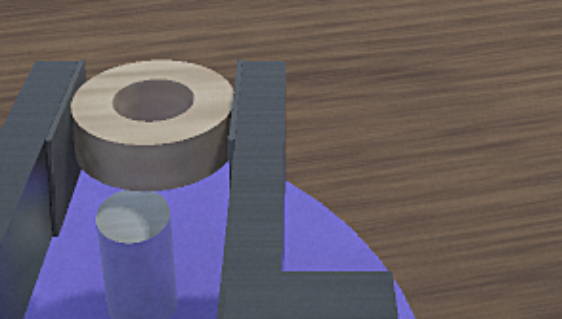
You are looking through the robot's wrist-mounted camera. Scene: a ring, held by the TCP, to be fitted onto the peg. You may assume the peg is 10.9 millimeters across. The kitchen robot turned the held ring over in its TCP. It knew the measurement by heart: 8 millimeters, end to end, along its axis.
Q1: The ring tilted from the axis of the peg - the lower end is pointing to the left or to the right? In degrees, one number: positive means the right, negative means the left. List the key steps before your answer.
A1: Lower end at [155, 145]
10 mm back along its center line: [152, 84]
If it were straight, that would be at [151, 91]
The difference has a component of 2.2 px to the right
At about 7.3 px/mm, that's 2.2 / 7.3 = 0.3 mm
Its back end leans asin(0.3 / 10) = 2° that way, so its lower end points to the left
So: -2
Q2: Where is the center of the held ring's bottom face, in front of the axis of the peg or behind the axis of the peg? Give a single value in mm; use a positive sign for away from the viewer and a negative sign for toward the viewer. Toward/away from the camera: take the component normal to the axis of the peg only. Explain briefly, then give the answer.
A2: Lower end at [155, 145], peg at [133, 215]
Gap along the axis ≈ 12.7 mm
Pushed straight on, it lands at [161, 208]
Its miss has a component of 2.4 px away from the viewer
Scale that way ≈ 4.96 px/mm
Offset = 2.4 / 4.96 = 0.5 mm
So: +0.5
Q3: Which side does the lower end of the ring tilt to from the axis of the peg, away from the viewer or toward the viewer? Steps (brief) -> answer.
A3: If it were straight, the ring would be seen about 47° from end-on
It's seen about 57° from end-on
Its back end leans 57 - 47 = 10° away from the viewer, so its lower end points toward the viewer
So: Toward
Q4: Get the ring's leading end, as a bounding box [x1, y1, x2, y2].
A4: [75, 103, 235, 192]
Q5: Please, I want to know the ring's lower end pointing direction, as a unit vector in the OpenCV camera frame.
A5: [0.00, 0.92, 0.39]
